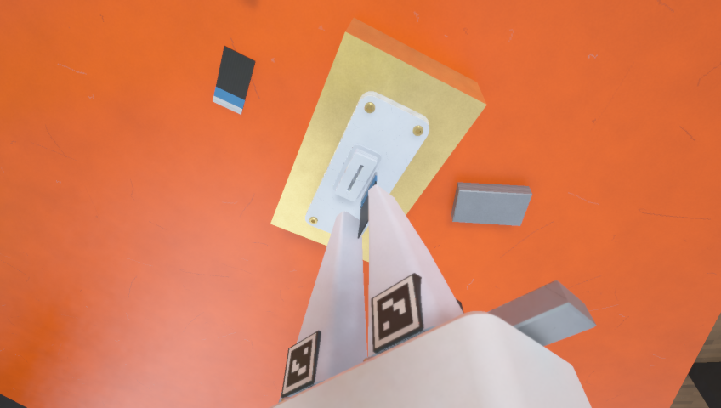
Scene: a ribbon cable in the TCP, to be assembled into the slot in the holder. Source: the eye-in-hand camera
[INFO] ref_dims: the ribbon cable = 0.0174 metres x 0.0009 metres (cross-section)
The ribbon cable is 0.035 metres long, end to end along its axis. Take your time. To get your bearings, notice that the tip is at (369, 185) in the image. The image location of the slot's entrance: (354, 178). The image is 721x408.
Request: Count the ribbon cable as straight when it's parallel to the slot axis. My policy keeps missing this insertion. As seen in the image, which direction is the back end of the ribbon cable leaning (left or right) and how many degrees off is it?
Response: Right, 2 degrees

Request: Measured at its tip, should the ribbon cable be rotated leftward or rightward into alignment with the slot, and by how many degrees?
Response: Rightward, 2°

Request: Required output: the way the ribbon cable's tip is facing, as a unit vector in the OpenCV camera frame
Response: [0.06, -0.52, 0.85]

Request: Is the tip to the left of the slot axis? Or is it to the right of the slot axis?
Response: Right

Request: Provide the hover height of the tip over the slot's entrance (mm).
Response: 1.6 mm

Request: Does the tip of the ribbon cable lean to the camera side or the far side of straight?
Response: It leans to the far side, by 8°.

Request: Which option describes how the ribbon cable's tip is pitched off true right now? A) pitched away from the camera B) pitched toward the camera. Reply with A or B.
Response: A

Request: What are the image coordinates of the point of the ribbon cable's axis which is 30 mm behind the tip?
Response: (366, 218)

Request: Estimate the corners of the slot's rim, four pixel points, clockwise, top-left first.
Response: (360, 165), (363, 166), (349, 191), (346, 190)

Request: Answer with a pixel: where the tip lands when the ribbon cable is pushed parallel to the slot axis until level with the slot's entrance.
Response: (369, 183)

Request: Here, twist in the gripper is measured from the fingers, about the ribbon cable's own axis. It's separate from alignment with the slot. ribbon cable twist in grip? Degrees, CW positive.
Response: -20°

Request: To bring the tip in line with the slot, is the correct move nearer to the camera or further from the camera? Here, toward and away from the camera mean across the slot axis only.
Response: Nearer

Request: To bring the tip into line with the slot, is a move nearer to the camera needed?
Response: Yes
